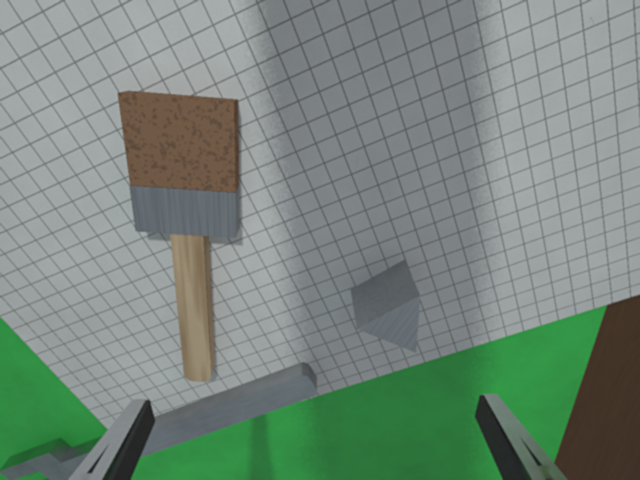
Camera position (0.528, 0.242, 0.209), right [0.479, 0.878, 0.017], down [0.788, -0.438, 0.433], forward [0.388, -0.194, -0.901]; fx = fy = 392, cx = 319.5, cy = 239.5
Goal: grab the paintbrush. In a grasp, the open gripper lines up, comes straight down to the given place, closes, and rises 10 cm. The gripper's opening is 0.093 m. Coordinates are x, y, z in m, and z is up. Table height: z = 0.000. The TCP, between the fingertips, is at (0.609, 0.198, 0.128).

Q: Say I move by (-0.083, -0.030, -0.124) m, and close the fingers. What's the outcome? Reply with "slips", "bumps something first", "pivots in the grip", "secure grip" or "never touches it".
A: secure grip

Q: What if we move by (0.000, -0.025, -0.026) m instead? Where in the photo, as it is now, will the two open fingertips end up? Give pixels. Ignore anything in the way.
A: (124, 375) and (384, 371)

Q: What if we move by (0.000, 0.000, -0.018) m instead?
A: (173, 365) and (456, 361)

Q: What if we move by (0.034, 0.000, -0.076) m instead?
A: (254, 326) and (441, 324)

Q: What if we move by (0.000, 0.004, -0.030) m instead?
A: (192, 337) and (455, 334)

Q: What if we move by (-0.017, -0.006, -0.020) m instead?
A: (127, 331) and (418, 328)

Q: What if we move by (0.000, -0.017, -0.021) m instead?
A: (137, 376) and (407, 372)

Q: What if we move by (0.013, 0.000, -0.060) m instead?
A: (223, 315) and (434, 312)
